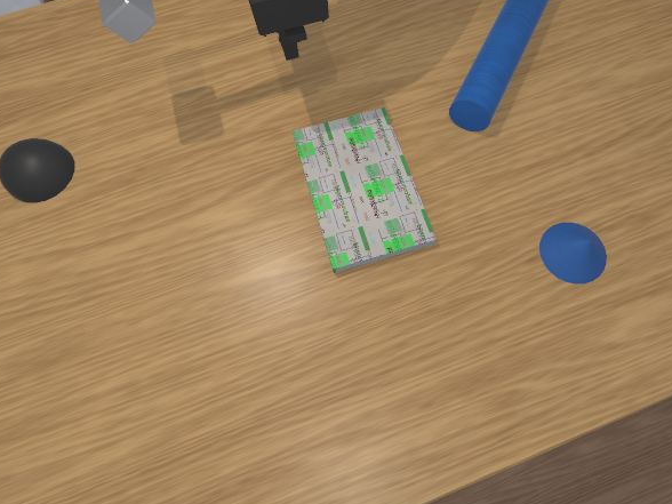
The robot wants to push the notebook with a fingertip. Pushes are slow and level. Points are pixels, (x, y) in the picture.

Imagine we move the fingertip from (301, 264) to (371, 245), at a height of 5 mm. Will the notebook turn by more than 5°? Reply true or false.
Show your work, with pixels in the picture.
In the picture, it goes mostly right.
The center of mass is at (360, 185).
The push's line passes below the center of mass.
Pushing right, below the center of mass, turns it counterclockwise.
Answer: true
